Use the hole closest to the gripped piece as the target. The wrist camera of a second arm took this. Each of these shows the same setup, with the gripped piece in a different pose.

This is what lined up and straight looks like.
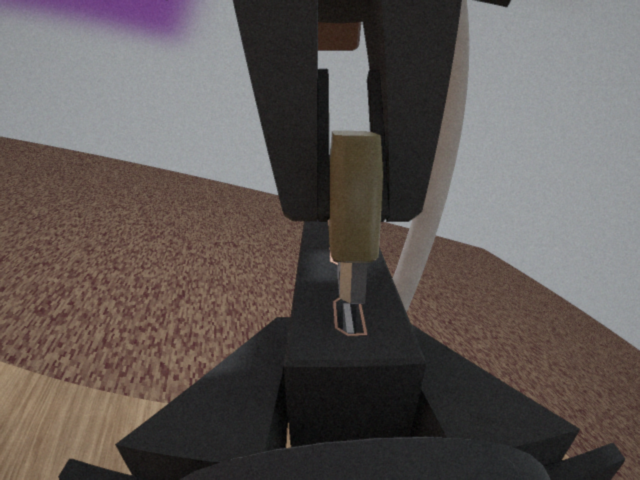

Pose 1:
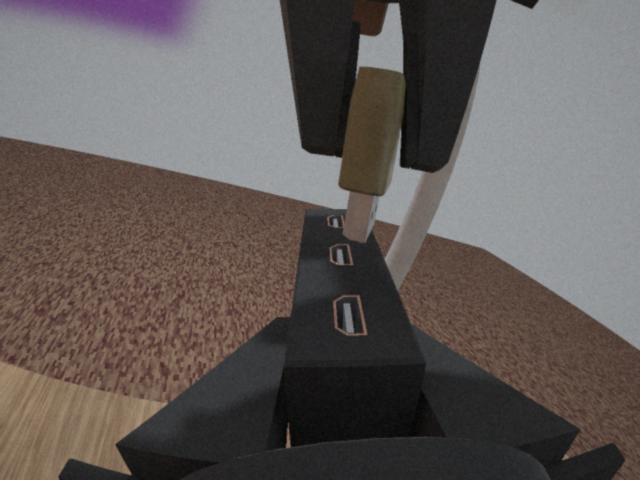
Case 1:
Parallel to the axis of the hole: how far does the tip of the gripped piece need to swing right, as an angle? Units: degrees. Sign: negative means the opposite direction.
7.9
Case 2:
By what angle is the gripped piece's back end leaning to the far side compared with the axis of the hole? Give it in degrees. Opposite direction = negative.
0.9
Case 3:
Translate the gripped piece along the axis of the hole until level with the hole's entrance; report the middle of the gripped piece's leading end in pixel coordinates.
(355, 307)
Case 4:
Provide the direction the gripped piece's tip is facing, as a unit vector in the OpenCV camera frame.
[-0.14, 0.93, 0.34]

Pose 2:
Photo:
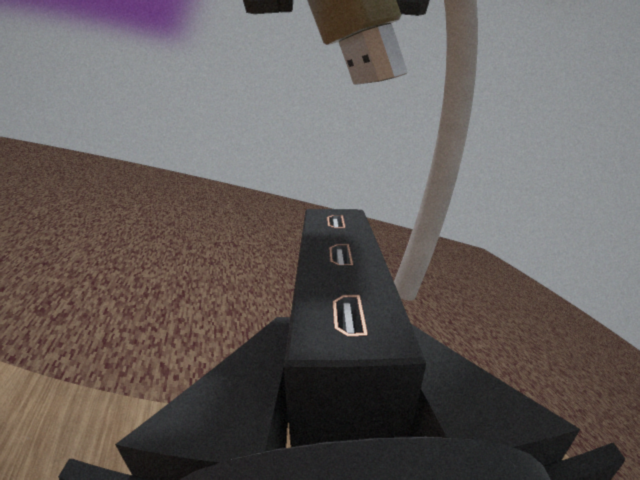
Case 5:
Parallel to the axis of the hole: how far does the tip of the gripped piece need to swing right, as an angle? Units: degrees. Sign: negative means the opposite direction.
-18.4
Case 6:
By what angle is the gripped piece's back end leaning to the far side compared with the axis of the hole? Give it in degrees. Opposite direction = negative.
-9.8
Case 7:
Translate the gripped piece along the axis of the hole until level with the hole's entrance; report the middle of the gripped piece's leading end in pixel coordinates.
(367, 309)
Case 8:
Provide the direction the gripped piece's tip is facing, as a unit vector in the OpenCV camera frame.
[0.33, 0.84, 0.43]
